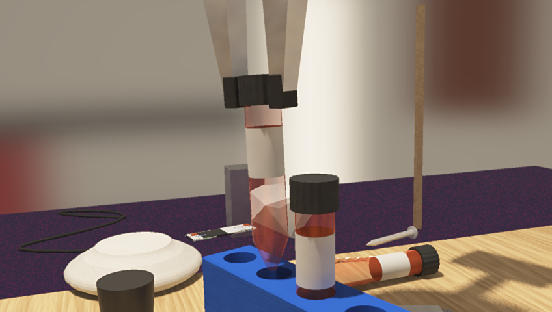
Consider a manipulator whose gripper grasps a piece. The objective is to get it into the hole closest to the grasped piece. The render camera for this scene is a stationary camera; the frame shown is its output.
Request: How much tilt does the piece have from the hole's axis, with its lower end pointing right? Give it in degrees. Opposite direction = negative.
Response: 1.8
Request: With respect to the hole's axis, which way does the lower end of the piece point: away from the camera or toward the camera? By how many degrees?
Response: Toward, 1.5°
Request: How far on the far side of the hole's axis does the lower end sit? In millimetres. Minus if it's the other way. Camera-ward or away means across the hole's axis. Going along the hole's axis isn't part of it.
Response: -3.3
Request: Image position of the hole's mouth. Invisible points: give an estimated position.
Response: (274, 273)
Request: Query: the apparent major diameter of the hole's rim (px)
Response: 36 px
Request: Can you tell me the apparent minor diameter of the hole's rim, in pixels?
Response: 13 px
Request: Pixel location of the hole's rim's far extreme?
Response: (274, 266)
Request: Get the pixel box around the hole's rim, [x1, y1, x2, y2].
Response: [256, 266, 292, 279]
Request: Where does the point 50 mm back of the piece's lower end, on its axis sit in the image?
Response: (266, 175)
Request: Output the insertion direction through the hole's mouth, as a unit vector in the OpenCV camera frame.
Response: [0.02, 0.99, 0.15]
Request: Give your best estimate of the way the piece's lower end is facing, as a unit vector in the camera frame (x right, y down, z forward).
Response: [0.06, 0.99, 0.12]
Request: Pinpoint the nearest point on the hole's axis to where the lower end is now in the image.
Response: (274, 267)
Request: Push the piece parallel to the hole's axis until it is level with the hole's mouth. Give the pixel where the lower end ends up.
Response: (272, 275)
